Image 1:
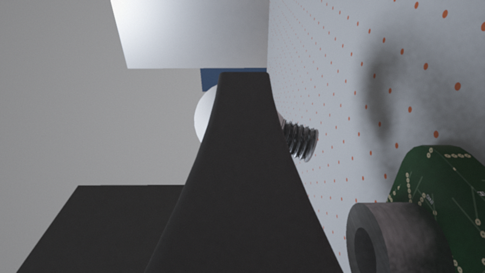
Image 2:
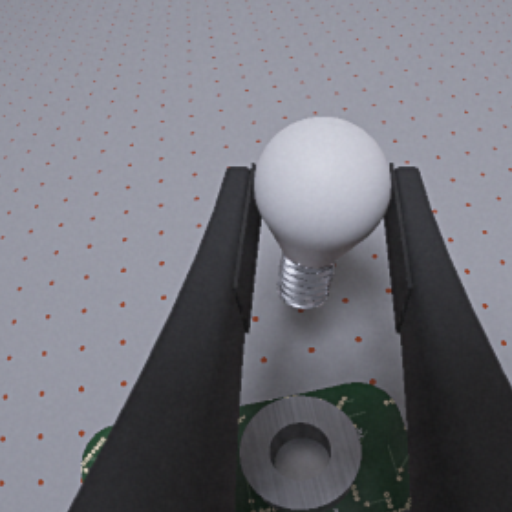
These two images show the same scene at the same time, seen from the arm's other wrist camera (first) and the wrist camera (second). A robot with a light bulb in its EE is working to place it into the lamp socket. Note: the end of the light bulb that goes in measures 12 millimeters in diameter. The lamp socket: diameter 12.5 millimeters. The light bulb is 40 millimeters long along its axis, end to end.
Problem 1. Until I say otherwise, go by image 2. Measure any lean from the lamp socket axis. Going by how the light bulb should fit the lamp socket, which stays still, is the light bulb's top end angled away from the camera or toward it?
The top end is angled 15 degrees away from the camera.

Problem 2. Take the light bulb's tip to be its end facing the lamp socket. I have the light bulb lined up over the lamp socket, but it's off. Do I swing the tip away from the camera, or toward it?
Away from the camera.

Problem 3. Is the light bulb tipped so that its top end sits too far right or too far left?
right

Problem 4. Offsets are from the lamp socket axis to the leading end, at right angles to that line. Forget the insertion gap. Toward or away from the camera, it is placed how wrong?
Too far away from the camera

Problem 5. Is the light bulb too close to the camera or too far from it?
Too far

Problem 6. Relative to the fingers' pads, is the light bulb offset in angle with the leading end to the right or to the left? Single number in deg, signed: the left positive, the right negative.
+10
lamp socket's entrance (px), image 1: [364, 254]
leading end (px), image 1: [312, 146]
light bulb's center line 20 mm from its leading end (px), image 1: [254, 127]
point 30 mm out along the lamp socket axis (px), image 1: [241, 254]
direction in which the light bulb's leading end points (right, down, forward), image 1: [0.95, 0.31, -0.06]
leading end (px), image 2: [302, 292]
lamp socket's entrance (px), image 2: [300, 451]
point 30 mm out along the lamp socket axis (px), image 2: [291, 402]
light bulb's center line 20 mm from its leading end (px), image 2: [316, 217]
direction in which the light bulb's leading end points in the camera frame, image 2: [-0.17, 0.84, 0.51]
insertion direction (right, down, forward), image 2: [0.00, 0.68, 0.74]
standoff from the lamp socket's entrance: 6.7 mm
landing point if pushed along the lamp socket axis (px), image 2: [303, 308]
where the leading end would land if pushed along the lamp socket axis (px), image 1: [333, 146]
